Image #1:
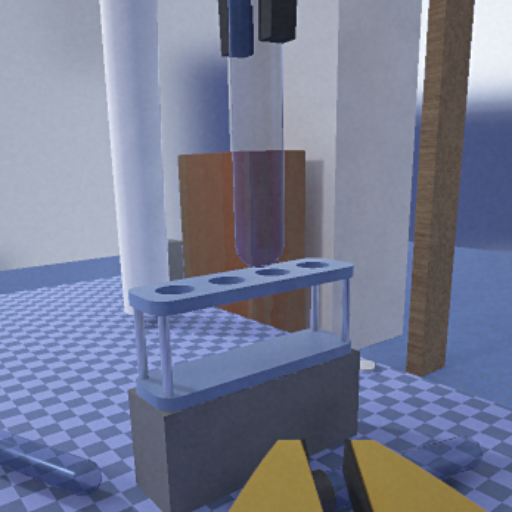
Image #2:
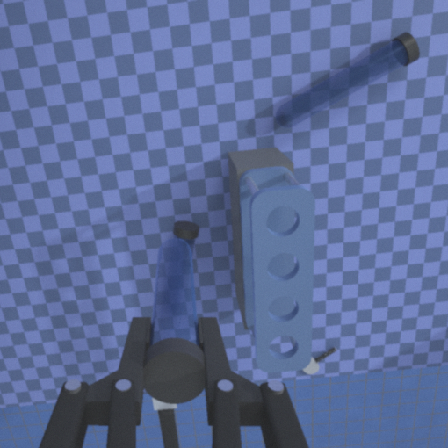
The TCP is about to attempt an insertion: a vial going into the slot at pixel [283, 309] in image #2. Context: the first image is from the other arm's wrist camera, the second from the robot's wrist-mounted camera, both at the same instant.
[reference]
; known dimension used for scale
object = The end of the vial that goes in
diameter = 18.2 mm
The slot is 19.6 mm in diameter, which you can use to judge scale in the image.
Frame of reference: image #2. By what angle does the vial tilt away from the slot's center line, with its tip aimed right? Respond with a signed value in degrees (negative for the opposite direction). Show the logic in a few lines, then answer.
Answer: Tip at [174, 247]
50 mm back along its center line: [174, 294]
If it were straight, that would be at [174, 294]
The difference has a component of 0.0 px right
At about 2.21 px/mm, that's 0.0 / 2.21 = 0.0 mm
Its rear end leans asin(0.0 / 50) = 0° that way
Answer: 0
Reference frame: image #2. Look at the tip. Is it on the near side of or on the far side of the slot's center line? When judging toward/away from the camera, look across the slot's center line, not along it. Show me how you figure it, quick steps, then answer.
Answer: Image #2: tip at [174, 247], slot at [283, 309]
Image #1: tip at [259, 266], slot at [272, 272]
Let g be the gap along the axis, d the offset away from image #2's camera, and s the offset to the right in image #2
s ≈ -53.6 mm
In image #2 it looks -51.6 mm out along the axis: 0.58 g + 0.81 d + 0.13 s = -51.6
In image #1 it looks 2.0 mm out along the axis: 0.98 g + 0.15 d + 0.13 s = 2.0
Solving: g = 19.7 mm, d = -69.2 mm
Answer: near side
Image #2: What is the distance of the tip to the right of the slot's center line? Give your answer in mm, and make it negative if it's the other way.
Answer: -53.6
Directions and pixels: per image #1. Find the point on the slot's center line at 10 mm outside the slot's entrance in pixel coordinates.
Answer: [272, 254]
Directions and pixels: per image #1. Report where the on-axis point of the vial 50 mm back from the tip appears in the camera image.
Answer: [257, 127]
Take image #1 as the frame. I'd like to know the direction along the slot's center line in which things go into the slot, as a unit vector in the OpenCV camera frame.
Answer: [0.03, 0.96, 0.26]
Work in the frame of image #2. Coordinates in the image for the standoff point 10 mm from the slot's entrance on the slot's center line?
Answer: [287, 317]
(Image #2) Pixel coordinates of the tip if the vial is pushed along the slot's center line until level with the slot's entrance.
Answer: [175, 234]
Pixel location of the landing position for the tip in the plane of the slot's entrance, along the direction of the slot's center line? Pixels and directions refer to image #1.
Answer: [260, 317]
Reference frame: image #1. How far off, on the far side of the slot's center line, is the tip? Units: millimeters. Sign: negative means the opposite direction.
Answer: -87.6
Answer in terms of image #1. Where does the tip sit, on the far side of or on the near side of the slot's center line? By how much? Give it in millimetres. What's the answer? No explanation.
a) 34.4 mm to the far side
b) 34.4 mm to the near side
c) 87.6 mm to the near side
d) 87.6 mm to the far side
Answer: c
